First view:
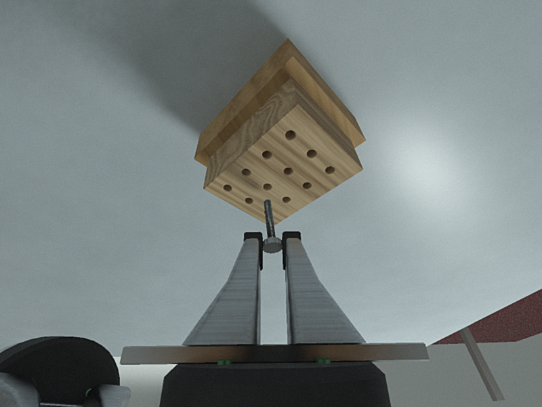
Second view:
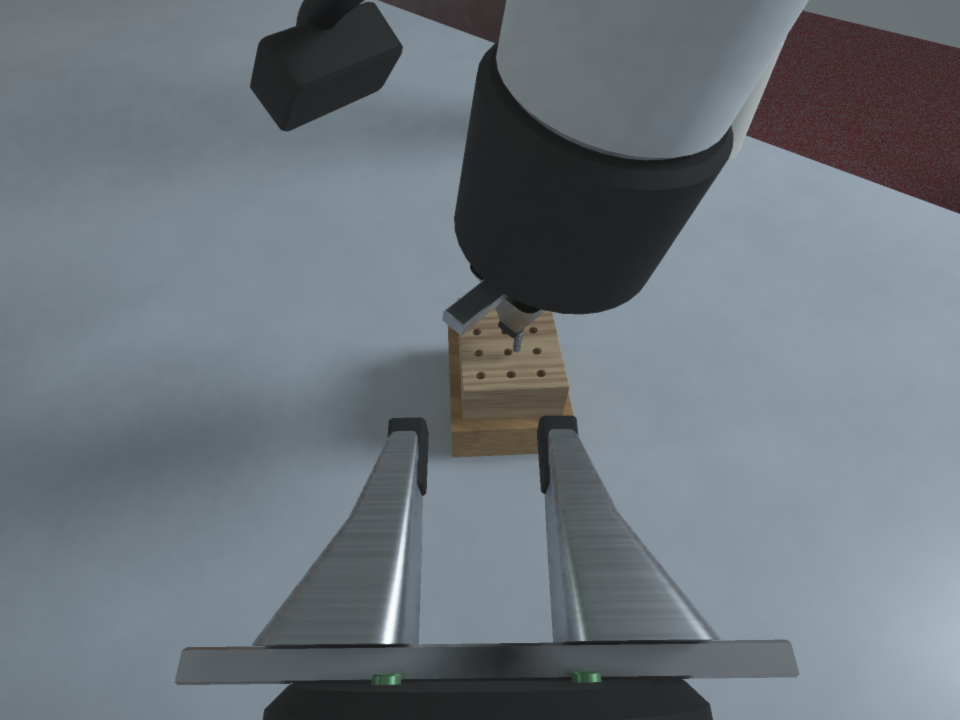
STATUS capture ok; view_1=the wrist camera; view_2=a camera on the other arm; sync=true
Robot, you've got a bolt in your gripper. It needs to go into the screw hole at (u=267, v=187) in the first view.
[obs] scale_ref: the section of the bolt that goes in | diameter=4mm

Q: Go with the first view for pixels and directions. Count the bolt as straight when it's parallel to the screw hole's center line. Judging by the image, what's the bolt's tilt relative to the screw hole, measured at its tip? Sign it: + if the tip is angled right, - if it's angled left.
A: -2.9°
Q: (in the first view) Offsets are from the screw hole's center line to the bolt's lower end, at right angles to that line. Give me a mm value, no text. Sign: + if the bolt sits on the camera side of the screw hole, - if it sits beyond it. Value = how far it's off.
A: -5.4
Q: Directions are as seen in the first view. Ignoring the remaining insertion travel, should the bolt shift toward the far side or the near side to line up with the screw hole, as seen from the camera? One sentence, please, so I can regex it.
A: It should shift toward the near side.
